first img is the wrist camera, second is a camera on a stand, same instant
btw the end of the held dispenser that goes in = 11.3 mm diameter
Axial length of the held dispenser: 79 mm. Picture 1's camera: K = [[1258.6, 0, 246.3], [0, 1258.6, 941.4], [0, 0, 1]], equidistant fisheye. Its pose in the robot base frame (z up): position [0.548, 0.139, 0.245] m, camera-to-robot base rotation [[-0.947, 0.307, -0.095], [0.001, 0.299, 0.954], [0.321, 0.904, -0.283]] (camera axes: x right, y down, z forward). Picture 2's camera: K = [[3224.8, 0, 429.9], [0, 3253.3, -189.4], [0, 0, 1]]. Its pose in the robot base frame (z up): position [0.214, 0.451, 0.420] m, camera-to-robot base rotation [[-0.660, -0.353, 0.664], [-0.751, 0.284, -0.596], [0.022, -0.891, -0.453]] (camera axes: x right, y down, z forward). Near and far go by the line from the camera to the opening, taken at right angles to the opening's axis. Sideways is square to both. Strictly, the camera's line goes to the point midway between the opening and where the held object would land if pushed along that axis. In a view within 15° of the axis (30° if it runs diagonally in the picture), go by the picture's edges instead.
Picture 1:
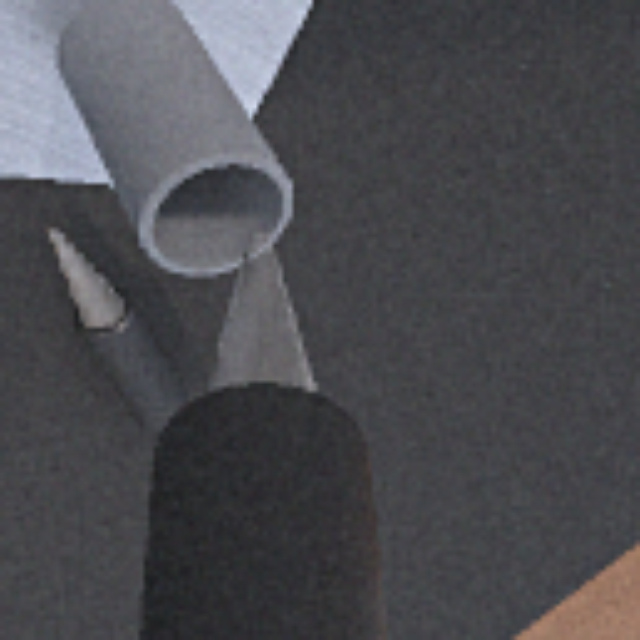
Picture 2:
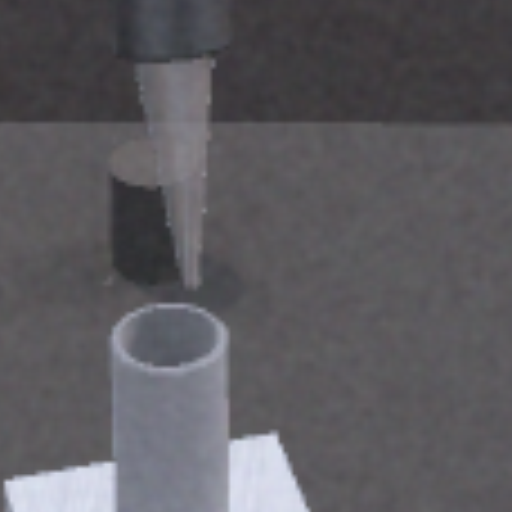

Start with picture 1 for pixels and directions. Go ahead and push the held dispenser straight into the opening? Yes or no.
No. Swing the held dispenser's tail end 14° right and 16° away from the camera, pivoting on its tip. Shift the held dispenser 2.4 mm left and 2.1 mm away from the camera. Then push it straight in.
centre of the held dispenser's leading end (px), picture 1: [259, 242]
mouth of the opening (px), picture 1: [218, 218]
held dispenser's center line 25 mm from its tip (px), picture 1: [261, 394]
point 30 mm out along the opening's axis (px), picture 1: [322, 417]
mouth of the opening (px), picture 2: [168, 336]
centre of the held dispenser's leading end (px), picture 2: [190, 286]
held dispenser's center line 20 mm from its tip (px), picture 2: [180, 146]
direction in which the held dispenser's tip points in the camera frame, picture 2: [0.07, 0.99, 0.11]
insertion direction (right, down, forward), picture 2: [-0.02, 0.89, 0.45]
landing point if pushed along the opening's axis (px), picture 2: [191, 333]
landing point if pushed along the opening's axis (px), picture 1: [232, 194]
